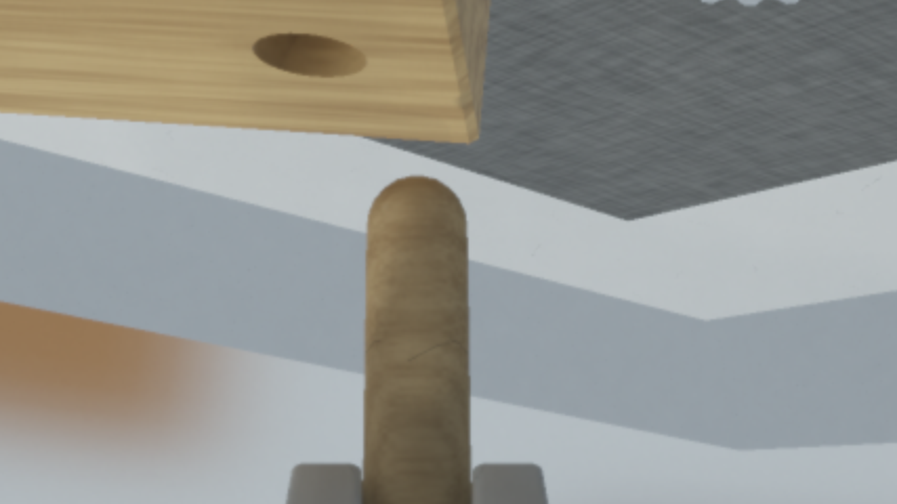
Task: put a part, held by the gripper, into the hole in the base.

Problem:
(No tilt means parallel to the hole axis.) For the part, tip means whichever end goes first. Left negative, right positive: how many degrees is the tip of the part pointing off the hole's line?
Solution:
-6°
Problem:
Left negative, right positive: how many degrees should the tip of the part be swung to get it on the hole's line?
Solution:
6°
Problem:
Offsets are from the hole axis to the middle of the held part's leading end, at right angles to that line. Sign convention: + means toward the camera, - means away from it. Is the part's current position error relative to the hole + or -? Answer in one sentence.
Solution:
The error is -.
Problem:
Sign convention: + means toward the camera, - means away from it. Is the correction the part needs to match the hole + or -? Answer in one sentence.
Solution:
The correction is +.
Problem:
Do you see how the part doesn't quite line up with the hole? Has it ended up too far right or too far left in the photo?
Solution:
It's ended up too far right.
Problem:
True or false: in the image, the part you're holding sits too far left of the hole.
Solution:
False
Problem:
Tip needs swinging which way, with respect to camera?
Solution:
Away from the camera.
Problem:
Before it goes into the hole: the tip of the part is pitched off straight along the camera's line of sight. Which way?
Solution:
Toward the lens
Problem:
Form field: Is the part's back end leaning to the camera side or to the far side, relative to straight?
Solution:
The back end leans 2° to the far side.
